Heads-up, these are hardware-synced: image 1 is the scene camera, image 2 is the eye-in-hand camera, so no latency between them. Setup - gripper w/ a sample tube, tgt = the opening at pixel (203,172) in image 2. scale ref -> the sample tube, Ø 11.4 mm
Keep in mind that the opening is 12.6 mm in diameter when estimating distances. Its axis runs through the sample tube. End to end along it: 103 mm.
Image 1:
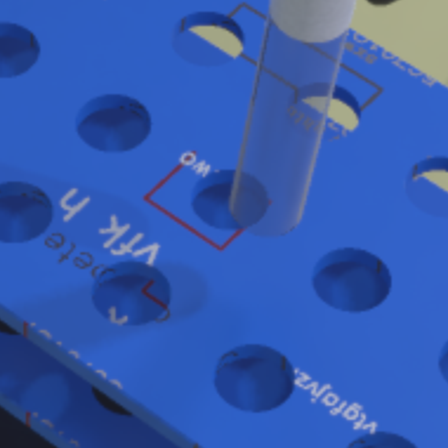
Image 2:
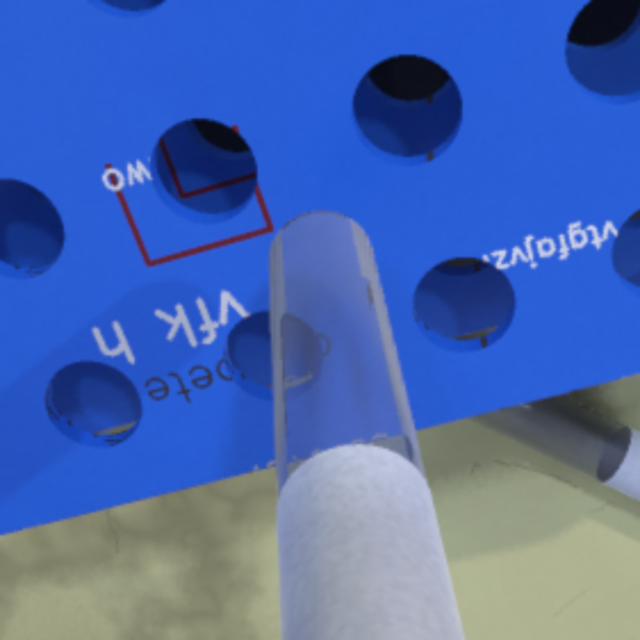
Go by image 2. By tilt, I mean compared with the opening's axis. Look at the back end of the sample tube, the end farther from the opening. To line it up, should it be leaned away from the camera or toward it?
Away

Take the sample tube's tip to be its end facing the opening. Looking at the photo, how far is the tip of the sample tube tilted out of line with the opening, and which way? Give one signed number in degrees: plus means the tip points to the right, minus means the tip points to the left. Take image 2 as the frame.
-6°

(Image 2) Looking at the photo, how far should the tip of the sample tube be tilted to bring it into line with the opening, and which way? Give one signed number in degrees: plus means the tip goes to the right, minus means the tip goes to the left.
6°

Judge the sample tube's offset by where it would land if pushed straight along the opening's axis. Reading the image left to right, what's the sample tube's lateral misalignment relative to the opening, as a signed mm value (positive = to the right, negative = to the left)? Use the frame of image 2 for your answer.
+15 mm
